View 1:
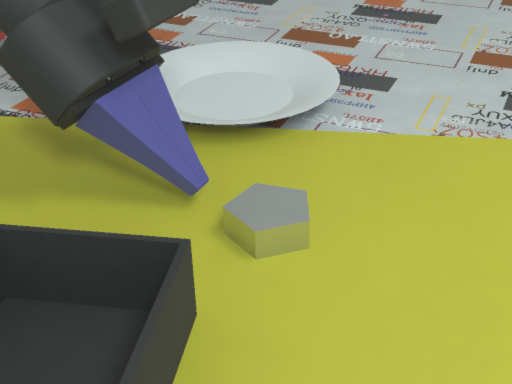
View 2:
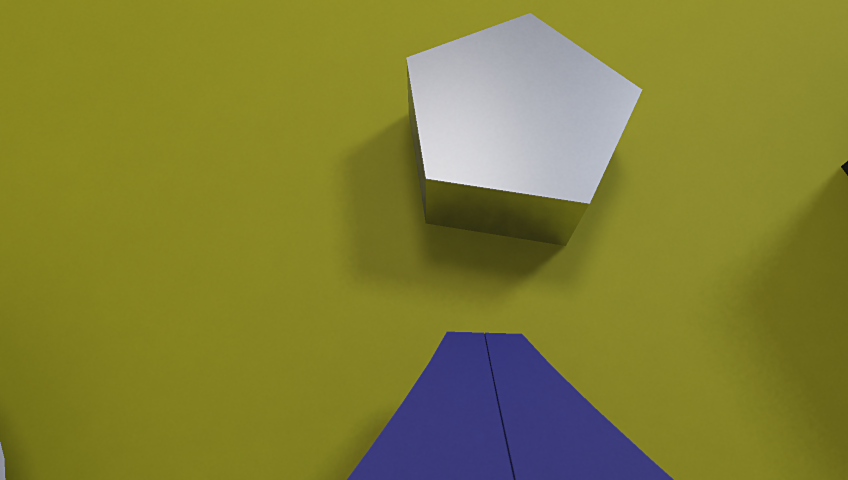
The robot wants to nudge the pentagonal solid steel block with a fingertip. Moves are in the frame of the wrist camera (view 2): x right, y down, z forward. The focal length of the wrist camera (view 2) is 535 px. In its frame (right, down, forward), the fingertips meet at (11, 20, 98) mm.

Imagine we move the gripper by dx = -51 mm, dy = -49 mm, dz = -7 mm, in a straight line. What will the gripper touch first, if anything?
Nothing
